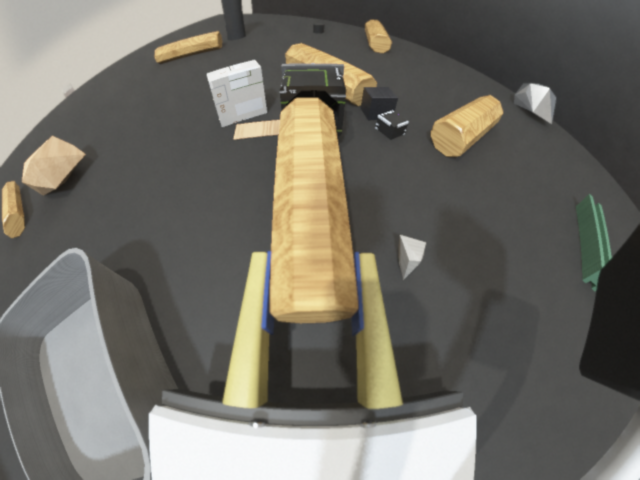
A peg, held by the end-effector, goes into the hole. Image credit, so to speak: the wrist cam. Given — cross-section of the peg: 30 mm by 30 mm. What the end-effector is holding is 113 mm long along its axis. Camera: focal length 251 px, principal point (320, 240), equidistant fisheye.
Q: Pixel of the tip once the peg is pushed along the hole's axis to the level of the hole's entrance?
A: (307, 112)
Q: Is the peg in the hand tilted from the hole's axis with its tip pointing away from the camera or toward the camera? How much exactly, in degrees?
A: 1.4° toward
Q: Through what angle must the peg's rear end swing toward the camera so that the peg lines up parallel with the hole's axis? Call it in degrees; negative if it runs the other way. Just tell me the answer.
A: 1.4
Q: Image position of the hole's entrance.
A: (312, 112)
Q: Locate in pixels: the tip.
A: (306, 118)
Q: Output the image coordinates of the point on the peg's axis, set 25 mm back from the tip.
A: (307, 144)
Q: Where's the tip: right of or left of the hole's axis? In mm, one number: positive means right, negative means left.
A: -3.6
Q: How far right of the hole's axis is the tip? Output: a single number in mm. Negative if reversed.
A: -3.6
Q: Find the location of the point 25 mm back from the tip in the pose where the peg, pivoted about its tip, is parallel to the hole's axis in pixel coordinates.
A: (306, 144)
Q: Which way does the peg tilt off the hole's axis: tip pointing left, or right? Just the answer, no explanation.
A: Left
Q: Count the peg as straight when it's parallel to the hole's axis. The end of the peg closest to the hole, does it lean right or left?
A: It leans left.
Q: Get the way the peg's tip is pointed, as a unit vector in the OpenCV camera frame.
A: [-0.05, -0.89, 0.45]
